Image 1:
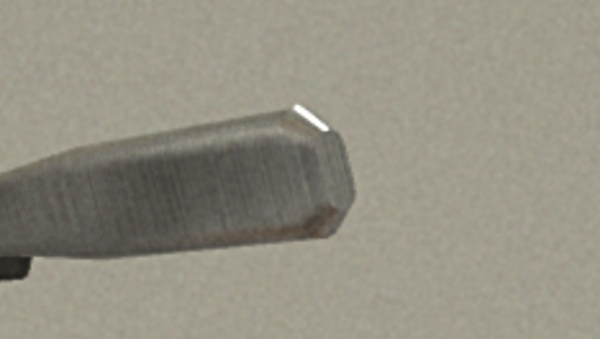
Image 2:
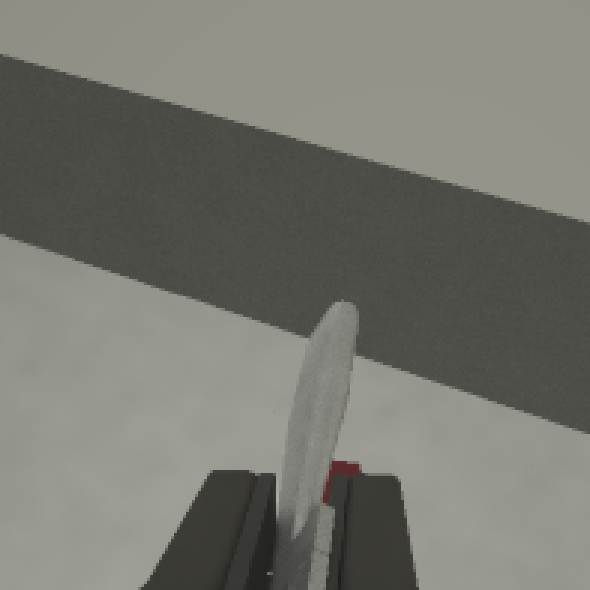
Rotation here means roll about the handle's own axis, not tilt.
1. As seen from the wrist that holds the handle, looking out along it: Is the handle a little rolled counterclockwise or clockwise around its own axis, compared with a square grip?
Clockwise

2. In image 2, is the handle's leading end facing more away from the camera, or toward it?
Away

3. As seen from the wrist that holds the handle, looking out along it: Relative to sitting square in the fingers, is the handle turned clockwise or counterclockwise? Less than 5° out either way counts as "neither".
Clockwise
